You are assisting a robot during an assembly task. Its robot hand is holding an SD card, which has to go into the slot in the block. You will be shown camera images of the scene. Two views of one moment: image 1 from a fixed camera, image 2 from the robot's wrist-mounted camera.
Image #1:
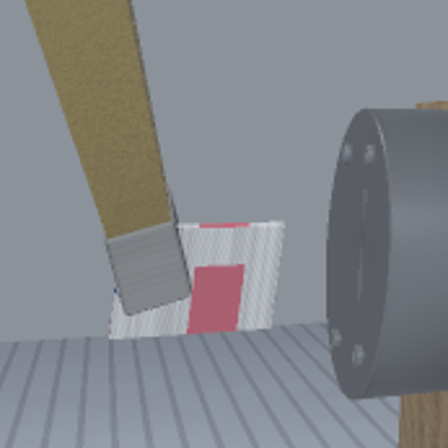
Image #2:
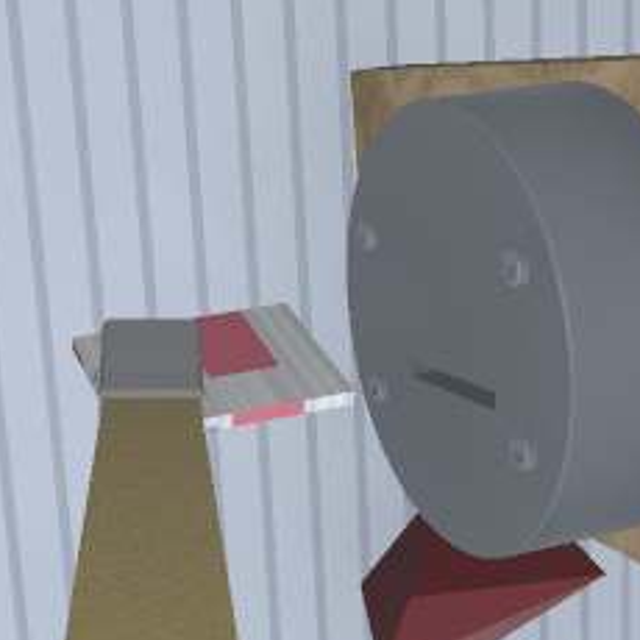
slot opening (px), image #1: [361, 244]
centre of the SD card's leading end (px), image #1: [277, 275]
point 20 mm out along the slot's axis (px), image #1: [267, 248]
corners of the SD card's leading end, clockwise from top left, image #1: [284, 221], [285, 225], [271, 328], [270, 323]
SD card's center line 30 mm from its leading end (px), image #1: [125, 282]
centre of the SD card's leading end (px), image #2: [318, 350]
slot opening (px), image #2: [450, 383]
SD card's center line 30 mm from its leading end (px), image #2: [110, 387]
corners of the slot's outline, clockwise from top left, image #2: [409, 359], [495, 392], [495, 410], [410, 375]
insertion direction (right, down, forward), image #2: [0.95, -0.17, 0.25]
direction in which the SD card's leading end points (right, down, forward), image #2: [0.95, -0.17, 0.25]
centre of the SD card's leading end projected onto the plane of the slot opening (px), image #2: [426, 332]
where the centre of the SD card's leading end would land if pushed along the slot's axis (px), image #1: [354, 271]

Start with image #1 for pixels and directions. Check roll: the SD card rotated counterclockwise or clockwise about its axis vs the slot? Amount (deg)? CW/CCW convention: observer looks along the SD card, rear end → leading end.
clockwise, 21°

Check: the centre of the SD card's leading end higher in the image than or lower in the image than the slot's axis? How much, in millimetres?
lower, 6 mm

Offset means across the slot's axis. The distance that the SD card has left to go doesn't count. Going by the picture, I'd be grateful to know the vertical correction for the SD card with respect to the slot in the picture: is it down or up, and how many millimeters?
Up, 6 mm

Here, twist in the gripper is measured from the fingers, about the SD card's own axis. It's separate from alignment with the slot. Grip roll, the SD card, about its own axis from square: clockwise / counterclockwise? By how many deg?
0°

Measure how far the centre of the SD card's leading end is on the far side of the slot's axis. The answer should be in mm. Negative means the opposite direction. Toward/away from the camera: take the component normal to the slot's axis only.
7

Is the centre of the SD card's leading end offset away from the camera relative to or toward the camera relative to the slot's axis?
away
